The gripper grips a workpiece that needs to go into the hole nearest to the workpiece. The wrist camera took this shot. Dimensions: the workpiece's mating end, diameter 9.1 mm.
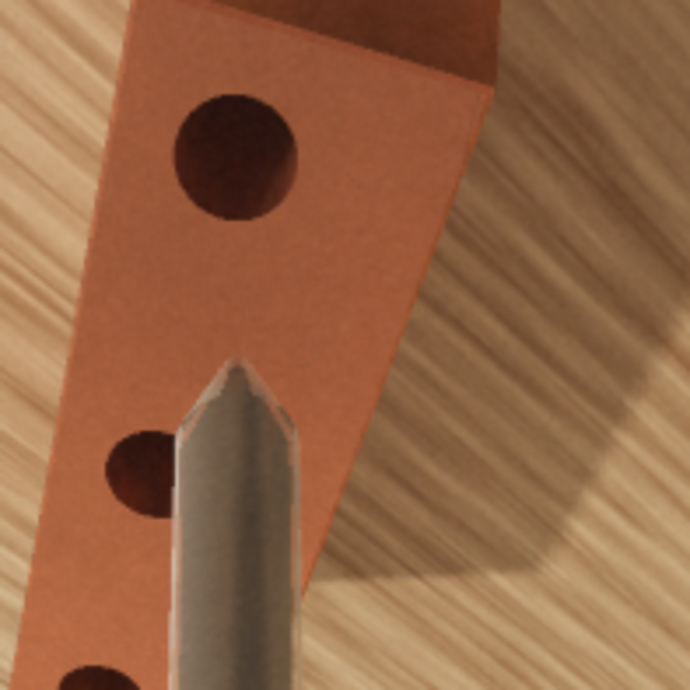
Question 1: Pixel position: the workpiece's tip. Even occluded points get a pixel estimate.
(237, 370)
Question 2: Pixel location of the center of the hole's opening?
(235, 159)
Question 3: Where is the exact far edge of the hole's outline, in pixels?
(226, 220)
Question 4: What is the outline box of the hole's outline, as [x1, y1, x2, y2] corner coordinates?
[173, 94, 297, 221]
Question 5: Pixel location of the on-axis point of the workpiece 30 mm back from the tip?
(235, 674)
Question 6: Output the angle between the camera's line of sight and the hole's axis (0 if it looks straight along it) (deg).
30.9 degrees
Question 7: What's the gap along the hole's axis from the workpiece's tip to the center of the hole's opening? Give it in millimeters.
25.7 mm
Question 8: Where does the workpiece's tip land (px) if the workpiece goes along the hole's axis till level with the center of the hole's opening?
(269, 168)
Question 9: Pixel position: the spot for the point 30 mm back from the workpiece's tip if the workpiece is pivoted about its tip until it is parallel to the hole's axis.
(191, 659)
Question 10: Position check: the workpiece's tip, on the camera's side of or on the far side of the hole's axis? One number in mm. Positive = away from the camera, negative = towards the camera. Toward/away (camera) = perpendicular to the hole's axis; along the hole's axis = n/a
0.1
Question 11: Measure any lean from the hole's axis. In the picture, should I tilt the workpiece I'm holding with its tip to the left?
No
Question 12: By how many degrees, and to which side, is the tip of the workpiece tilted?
6.0° to the left
